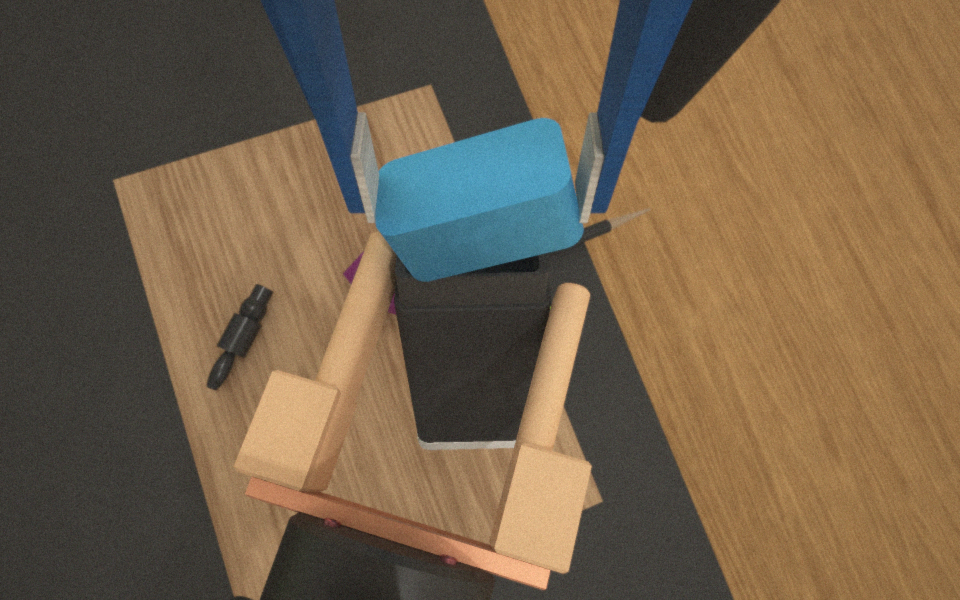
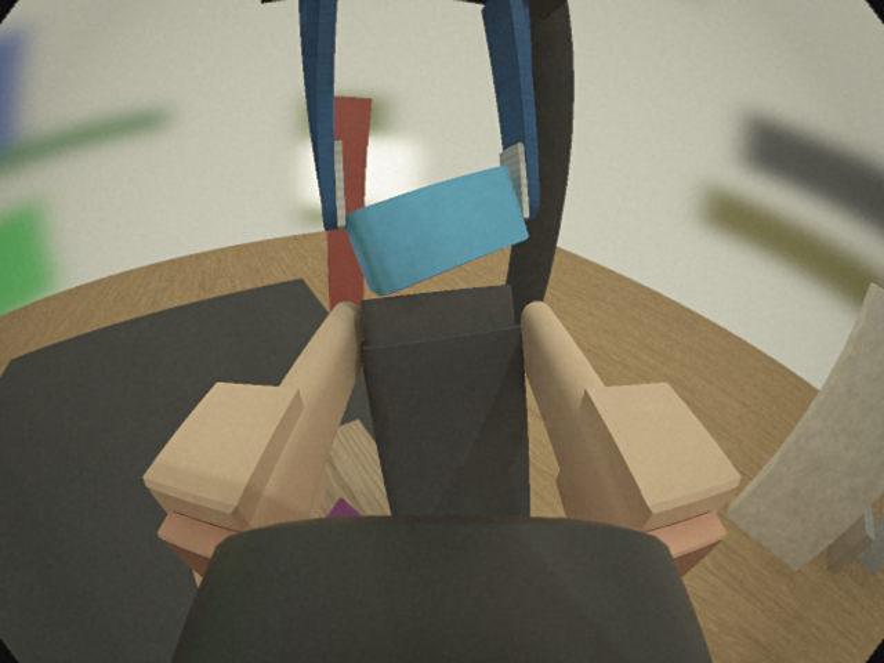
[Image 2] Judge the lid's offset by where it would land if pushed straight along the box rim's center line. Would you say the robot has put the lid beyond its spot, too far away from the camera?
Yes
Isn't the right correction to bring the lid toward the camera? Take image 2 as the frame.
Yes
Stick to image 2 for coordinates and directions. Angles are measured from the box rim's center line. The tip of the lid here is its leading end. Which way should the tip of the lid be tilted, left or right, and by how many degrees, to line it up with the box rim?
Left, 12 degrees
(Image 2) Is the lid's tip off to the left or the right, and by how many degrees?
The right, 12°
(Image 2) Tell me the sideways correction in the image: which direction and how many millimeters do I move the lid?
Left, 6 mm
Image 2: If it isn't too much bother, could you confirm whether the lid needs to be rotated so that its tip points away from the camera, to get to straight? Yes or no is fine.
No
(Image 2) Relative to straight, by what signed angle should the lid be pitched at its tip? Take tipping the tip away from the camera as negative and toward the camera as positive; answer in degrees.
+16°
